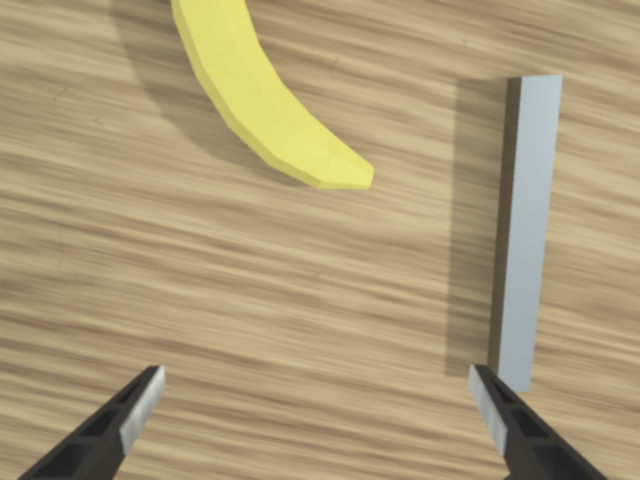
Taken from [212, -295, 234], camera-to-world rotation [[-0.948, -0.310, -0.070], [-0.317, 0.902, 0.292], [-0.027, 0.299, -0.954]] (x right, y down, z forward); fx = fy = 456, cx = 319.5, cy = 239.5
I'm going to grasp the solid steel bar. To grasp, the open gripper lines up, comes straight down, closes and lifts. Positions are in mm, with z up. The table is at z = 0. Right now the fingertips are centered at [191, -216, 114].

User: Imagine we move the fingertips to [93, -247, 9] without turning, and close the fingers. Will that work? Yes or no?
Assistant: Yes
